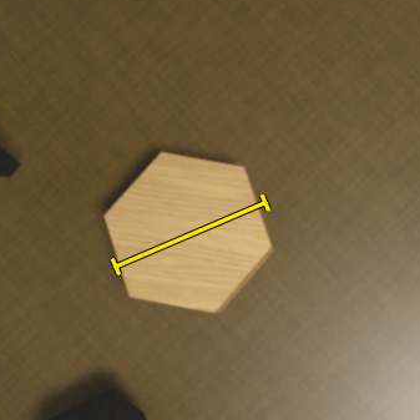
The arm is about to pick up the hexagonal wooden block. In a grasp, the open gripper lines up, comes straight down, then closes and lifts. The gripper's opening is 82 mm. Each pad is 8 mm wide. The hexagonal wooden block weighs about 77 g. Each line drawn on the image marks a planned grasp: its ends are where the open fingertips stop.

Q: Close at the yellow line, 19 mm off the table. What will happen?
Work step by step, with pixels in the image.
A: Open fingertips: [115, 266] and [265, 202]
Way in: clear.
The fingers overlap it by 9 mm from their tips.
Width at the pads: 73 mm
Once gripped, the pads press on it head-on.
Weight: about 77 g
Center of mass: [192, 233], 1 mm horizontally from the middle of where it's gripped
The pads can hold that.
Answer: It's held firmly, and lifts cleanly.
